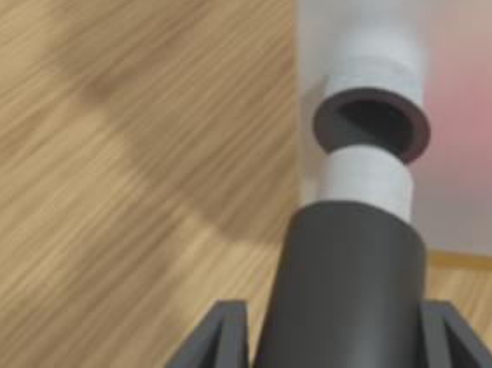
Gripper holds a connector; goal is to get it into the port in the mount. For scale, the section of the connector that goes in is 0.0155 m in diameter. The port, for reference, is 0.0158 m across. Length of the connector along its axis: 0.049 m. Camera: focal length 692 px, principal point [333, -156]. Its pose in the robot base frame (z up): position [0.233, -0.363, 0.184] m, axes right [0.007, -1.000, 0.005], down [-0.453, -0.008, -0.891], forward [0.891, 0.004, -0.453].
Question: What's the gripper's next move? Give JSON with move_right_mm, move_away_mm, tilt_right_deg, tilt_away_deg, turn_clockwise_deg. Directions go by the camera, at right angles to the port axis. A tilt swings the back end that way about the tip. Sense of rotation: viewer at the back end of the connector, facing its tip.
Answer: {"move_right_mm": 0.0, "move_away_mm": 0.0, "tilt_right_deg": 5, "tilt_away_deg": -2, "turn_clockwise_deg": 0}
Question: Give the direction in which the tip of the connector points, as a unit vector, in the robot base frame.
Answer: [0.98, -0.18, 0.04]
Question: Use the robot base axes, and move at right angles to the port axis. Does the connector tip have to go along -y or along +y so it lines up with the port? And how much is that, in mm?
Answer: 0.0 mm
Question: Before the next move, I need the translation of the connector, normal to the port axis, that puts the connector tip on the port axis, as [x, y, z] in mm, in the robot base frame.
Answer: [0.0, 0.0, 0.0]
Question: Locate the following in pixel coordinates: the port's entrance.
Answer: [371, 130]
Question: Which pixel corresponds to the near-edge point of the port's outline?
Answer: [373, 99]
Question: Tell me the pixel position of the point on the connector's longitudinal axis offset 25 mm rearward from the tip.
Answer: [343, 321]
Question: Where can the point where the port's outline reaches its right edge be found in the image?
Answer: [414, 134]
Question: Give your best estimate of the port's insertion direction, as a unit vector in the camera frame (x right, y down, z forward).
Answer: [0.11, -0.45, 0.89]
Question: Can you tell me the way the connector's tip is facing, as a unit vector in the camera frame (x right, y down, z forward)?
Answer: [0.19, -0.48, 0.86]
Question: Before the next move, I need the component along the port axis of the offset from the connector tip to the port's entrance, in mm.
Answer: 7.5 mm
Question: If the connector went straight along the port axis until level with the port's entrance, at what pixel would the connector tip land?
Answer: [371, 130]
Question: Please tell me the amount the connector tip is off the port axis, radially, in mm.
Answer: 0.0 mm
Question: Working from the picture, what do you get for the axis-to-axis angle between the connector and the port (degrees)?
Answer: 5 degrees
